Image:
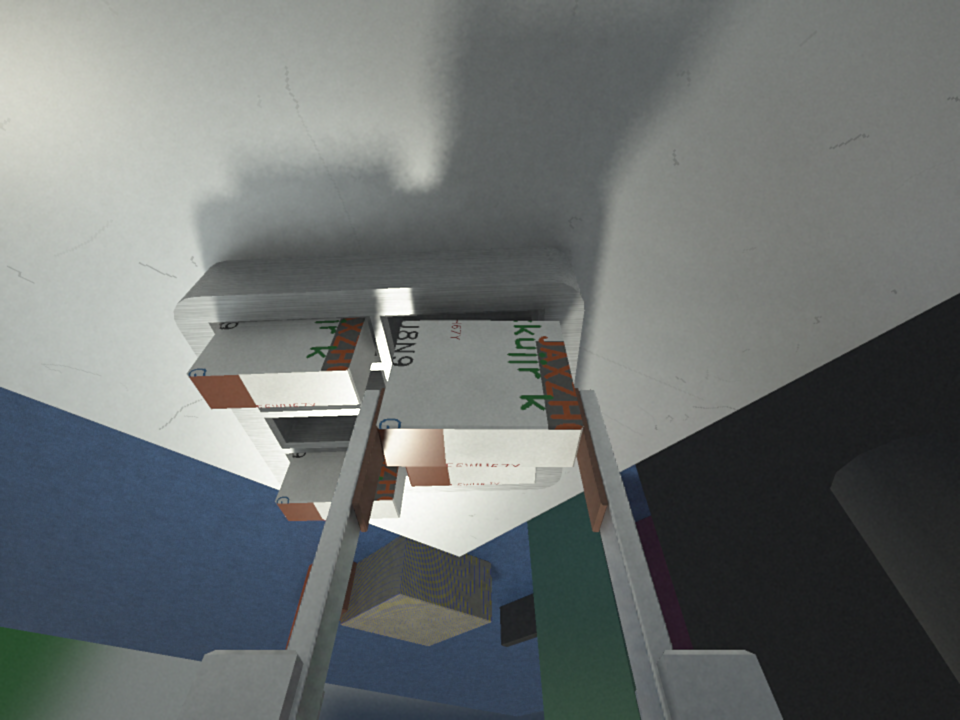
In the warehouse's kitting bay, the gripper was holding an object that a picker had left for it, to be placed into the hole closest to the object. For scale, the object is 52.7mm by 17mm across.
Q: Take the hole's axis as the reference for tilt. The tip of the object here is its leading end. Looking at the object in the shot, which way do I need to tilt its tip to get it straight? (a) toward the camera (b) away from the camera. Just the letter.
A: a
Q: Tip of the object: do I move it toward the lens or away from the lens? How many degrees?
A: Toward the lens, 1.6°
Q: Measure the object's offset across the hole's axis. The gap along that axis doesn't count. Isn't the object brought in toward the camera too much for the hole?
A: Yes
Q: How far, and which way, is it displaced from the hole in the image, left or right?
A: 6.0 mm right
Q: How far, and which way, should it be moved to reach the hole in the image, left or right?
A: 6.0 mm left
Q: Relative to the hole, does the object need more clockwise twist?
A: No.
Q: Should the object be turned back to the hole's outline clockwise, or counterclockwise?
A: counterclockwise
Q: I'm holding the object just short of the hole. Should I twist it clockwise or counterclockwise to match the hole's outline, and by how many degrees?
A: Counterclockwise, 2.7 degrees.
